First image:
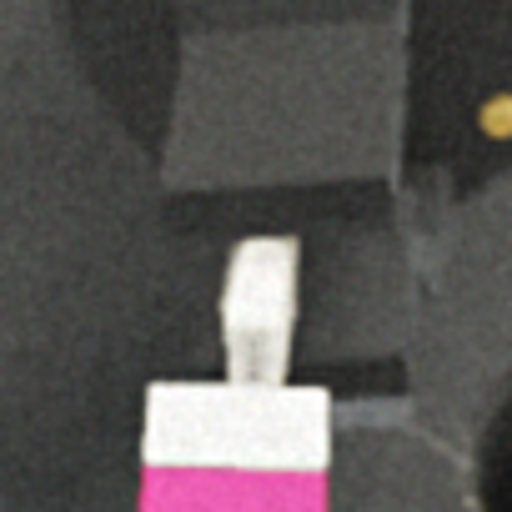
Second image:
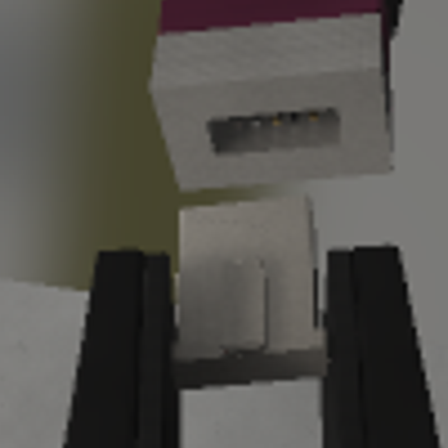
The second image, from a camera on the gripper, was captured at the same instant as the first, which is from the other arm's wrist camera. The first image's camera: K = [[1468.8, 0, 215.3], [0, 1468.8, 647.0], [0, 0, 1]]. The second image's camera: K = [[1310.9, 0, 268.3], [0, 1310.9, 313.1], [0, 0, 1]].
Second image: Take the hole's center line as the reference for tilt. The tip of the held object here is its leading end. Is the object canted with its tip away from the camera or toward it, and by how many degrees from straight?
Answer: Tip toward the camera, 3.3°
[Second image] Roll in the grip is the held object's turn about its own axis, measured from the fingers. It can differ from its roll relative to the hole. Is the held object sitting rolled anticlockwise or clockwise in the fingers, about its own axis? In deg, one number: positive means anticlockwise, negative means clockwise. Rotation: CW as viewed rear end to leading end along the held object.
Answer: 8.3
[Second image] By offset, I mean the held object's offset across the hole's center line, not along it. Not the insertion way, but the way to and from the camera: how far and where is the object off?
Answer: 2 mm too far from the camera
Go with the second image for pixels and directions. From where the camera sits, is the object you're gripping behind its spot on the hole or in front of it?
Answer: Behind
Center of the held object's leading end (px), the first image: (253, 376)
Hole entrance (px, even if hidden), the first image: (239, 477)
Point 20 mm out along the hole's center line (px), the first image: (246, 325)
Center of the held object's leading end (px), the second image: (247, 214)
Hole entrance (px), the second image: (275, 132)
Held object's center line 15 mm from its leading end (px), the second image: (249, 339)
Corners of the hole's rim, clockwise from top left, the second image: (205, 119), (338, 107), (343, 144), (214, 155)
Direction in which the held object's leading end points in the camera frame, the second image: [-0.02, -0.82, 0.58]
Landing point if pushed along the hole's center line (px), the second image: (252, 141)
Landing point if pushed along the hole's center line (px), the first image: (249, 459)
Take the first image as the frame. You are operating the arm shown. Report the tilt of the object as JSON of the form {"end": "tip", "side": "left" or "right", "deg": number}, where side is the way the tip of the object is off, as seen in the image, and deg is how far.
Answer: {"end": "tip", "side": "left", "deg": 4.0}
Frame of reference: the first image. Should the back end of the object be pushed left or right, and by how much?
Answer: Left, 4.0°
